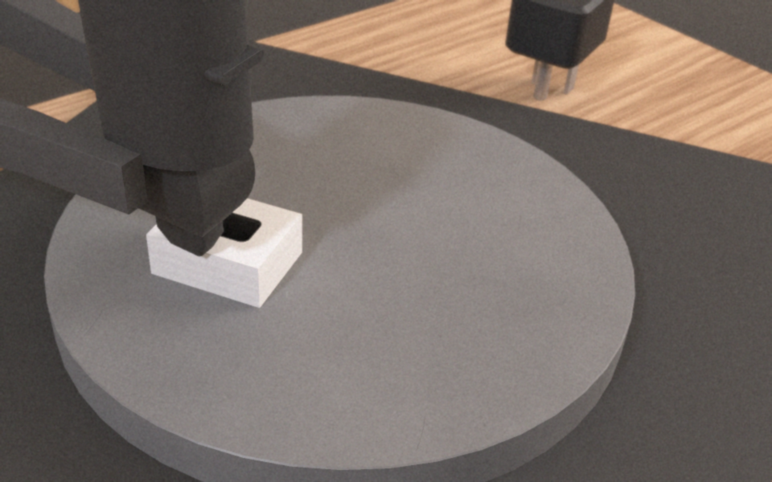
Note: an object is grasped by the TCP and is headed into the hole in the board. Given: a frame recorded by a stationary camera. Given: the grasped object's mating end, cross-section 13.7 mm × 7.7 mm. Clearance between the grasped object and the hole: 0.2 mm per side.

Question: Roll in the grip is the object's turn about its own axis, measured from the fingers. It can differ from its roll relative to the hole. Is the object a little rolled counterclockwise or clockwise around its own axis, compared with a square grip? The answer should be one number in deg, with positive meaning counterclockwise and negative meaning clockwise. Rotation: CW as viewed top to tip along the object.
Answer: 0

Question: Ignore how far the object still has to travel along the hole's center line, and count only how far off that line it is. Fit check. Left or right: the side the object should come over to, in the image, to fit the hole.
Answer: Right

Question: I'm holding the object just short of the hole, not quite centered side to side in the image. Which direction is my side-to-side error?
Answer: Leftward.

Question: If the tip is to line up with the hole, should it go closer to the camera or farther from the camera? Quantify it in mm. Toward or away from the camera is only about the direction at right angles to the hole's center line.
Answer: 6.9 mm farther

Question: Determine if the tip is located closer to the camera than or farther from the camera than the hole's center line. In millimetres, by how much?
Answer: 6.9 mm closer

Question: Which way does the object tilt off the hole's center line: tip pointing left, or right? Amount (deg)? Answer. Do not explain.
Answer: 1° right

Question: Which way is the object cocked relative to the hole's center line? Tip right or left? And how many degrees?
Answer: 1° right

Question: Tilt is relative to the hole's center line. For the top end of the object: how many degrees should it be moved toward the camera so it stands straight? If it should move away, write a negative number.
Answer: -2°

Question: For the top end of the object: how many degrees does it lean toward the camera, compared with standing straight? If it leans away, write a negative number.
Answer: +2°

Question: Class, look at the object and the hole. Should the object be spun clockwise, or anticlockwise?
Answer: anticlockwise

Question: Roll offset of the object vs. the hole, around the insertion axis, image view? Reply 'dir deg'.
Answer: cw 10
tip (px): (191, 243)
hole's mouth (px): (225, 224)
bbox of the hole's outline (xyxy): [189, 206, 261, 241]
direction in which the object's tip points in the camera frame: [-0.04, 0.76, 0.65]
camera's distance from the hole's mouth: 21.4 cm

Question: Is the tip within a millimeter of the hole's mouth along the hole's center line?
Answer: yes
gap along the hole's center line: 0.4 mm
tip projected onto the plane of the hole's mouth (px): (192, 245)
